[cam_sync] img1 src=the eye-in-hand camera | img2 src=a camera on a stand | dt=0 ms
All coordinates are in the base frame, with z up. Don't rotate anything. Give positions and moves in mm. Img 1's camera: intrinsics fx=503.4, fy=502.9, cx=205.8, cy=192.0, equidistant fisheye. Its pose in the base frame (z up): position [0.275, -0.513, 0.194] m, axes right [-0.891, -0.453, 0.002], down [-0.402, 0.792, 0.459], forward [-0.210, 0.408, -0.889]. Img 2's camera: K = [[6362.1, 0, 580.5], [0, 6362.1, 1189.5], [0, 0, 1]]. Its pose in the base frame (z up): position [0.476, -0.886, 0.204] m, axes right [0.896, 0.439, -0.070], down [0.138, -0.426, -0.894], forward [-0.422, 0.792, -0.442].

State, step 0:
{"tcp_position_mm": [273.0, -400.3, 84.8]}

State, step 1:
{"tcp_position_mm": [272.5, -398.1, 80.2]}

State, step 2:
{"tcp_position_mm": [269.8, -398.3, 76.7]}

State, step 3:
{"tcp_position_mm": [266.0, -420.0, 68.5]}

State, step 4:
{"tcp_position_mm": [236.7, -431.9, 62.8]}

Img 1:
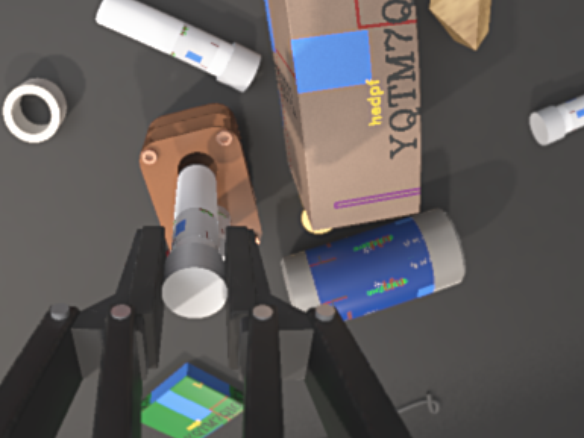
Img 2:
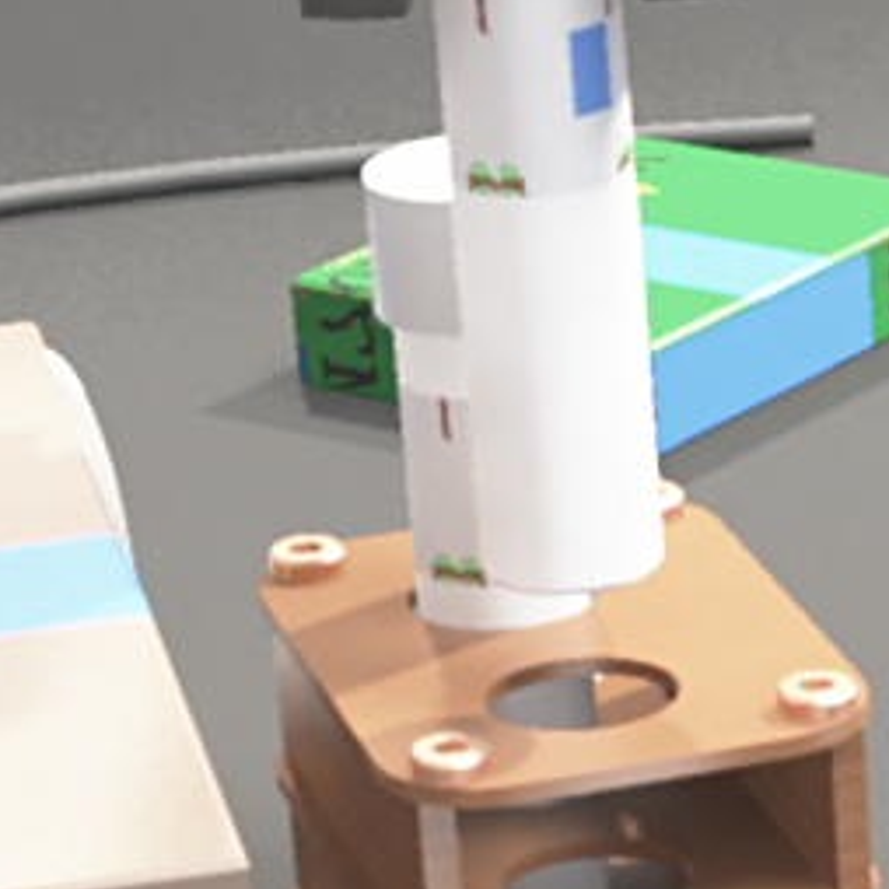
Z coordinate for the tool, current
62.8

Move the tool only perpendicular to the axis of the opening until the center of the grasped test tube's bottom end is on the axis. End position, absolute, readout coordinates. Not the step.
[236.5, -431.5, 62.8]

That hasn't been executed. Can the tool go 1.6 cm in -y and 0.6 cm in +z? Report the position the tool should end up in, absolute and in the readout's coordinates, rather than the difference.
[236.7, -447.9, 68.8]
